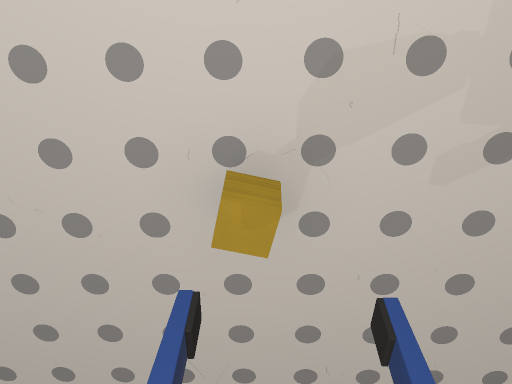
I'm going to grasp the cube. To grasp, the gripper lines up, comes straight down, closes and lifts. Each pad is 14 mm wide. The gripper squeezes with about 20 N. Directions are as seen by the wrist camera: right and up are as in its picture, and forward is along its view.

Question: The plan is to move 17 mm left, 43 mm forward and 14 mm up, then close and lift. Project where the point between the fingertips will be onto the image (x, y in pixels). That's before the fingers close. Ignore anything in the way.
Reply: (241, 250)

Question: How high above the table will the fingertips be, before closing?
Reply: 17 mm

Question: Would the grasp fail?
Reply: Yes.
